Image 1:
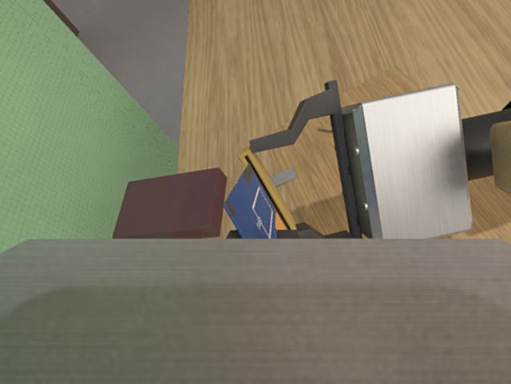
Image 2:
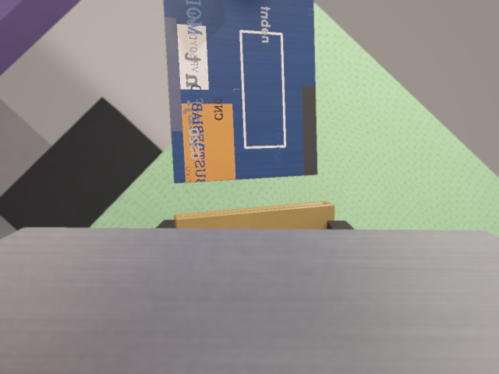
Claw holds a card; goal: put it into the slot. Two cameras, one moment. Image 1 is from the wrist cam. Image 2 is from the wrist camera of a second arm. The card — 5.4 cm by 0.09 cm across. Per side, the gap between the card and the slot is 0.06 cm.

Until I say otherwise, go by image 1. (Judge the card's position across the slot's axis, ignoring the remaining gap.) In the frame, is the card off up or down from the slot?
down
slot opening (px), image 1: (268, 195)
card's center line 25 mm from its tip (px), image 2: (247, 109)
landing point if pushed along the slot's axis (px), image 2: (250, 209)

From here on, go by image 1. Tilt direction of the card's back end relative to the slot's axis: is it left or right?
left

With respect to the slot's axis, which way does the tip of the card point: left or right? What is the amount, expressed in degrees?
3° right
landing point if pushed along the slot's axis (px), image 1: (270, 199)

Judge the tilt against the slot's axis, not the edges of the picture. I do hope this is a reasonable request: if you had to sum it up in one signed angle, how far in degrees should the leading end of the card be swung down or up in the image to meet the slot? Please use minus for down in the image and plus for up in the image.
-2°

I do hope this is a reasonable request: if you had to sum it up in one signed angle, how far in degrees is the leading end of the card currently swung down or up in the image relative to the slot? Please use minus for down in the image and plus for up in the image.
+2°

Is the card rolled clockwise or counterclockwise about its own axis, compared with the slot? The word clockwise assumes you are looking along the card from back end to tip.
clockwise

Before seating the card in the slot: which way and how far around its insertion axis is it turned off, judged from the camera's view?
clockwise 2°
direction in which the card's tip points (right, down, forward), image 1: [0.06, -0.23, 0.97]
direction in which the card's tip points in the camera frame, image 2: [0.04, 1.00, 0.09]
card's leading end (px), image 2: (250, 178)
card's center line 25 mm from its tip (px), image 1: (269, 216)

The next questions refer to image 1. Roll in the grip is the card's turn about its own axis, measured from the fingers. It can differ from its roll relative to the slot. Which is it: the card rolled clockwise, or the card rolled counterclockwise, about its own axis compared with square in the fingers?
counterclockwise
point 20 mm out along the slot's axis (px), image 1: (268, 202)
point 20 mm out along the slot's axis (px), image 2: (257, 154)
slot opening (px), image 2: (258, 208)
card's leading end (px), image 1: (271, 203)
